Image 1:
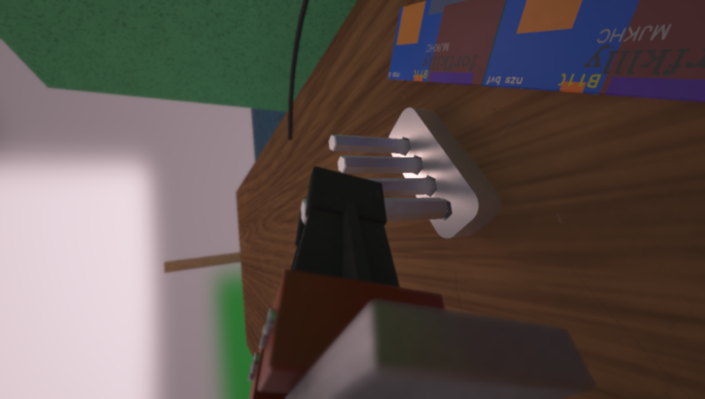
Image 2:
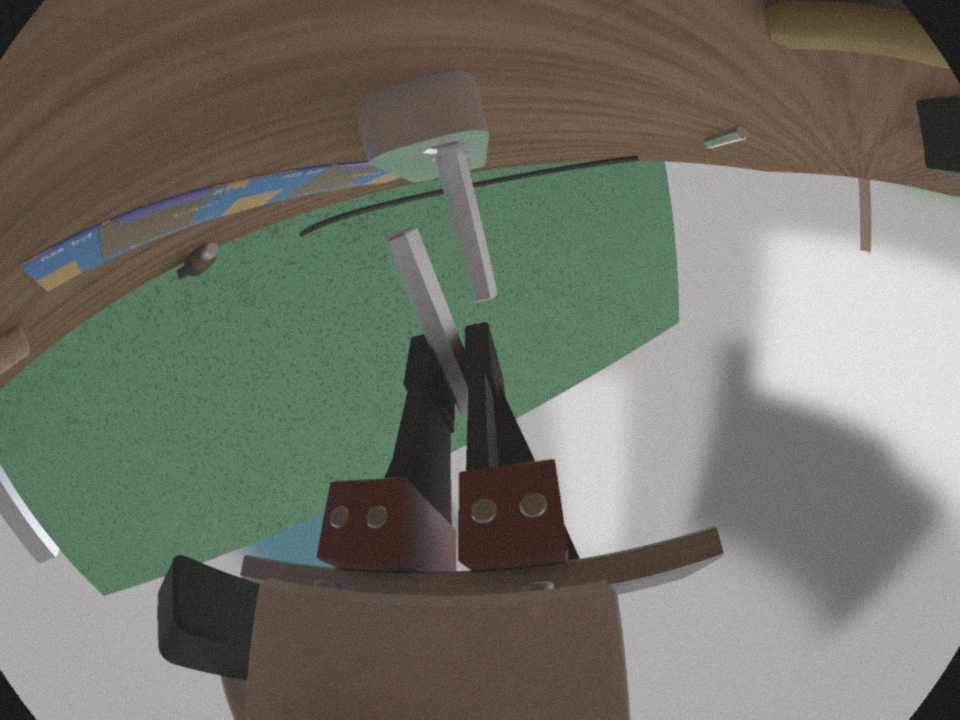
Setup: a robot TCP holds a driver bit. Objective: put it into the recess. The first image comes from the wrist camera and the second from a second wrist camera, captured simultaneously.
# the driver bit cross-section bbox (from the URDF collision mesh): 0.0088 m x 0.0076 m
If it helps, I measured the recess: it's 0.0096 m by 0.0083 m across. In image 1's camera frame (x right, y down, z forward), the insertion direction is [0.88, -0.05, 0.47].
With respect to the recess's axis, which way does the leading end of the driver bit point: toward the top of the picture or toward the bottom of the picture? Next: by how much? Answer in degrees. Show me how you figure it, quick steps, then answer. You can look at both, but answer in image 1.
Leading end at (441, 208)
50 mm back along its center line: (320, 211)
If it were straight, that would be at (327, 217)
The difference has a component of 7.4 px toward the top of the picture
At about 3.02 px/mm, that's 7.4 / 3.02 = 2.5 mm
Its back end leans asin(2.5 / 50) = 3° that way, so its leading end points toward the bottom of the picture
So: Down, 3°
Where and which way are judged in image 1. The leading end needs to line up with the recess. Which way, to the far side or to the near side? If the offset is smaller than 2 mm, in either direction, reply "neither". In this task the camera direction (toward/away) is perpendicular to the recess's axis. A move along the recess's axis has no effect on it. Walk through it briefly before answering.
Image 1: leading end at (441, 208), recess at (443, 209)
Image 2: leading end at (399, 232), recess at (445, 147)
Let g be the gap along the axis, d the offset away from image 1's camera, and s the offset downward in image 1
s ≈ -0.5 mm
In image 1 it looks 0.7 mm out along the axis: 0.69 g + 0.72 d = 0.7
In image 2 it looks 17.0 mm out along the axis: 0.98 g + 0.1 d - 0.17 s = 17.0
Solving: g = 19.0 mm, d = -17.3 mm
So: Far side
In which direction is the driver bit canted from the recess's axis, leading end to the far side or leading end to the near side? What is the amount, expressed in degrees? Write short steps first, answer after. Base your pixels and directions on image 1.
If it were straight, the driver bit would be seen about 44° from end-on
It's seen about 52° from end-on
Its back end leans 52 - 44 = 8° to the far side, so its leading end points to the near side
So: Near side, 8°
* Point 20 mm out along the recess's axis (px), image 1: (411, 211)
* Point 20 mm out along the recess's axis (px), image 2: (463, 219)
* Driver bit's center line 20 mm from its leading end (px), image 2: (429, 305)
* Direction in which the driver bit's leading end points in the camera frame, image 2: [-0.31, -0.81, -0.50]
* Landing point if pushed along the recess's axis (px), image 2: (380, 158)
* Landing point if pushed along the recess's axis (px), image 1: (473, 205)
